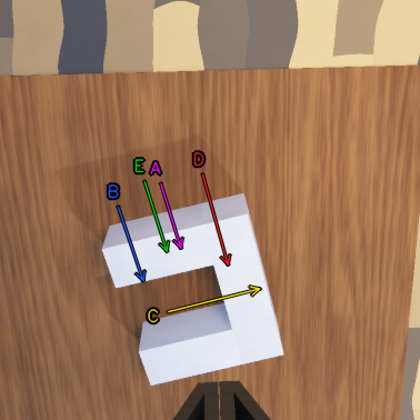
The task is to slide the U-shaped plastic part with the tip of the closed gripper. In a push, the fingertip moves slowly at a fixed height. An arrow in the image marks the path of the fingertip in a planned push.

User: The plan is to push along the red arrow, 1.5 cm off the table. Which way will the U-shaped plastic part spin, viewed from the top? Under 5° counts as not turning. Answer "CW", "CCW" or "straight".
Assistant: CW

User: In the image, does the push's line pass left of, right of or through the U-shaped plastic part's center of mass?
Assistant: Right of it

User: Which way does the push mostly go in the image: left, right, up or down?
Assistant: down

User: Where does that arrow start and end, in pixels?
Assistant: From [202, 174] to [228, 264]
